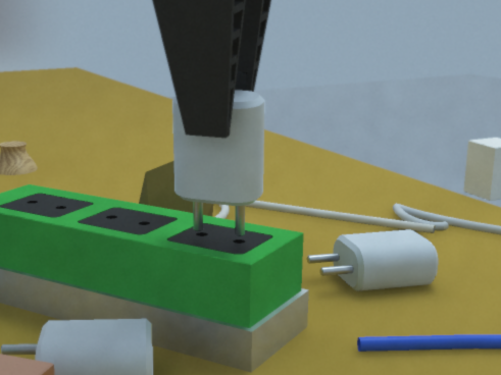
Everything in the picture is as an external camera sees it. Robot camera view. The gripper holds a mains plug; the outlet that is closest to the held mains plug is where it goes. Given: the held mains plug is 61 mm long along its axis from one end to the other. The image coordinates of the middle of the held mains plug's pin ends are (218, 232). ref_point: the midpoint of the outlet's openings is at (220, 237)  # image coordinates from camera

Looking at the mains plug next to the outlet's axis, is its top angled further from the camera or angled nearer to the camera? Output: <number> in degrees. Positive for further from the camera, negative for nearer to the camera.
-5
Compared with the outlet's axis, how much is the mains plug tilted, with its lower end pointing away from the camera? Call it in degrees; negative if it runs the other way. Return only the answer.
5
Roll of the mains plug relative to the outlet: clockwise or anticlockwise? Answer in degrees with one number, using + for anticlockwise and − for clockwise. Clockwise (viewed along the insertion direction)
14
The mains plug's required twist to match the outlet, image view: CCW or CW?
CW
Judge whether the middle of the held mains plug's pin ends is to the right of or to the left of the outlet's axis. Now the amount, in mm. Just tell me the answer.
0.6 mm left
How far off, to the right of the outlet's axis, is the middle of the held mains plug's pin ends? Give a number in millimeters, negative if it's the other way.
-0.6
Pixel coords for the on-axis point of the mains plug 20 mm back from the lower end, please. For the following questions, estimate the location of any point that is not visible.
(218, 189)
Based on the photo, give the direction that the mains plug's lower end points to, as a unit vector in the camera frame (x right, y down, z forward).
[0.02, 0.92, 0.38]
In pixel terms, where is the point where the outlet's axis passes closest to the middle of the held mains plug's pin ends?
(220, 230)
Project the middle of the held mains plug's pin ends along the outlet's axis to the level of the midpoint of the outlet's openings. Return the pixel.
(218, 239)
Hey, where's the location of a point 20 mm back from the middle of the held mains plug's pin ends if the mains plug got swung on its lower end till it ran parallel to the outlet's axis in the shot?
(219, 188)
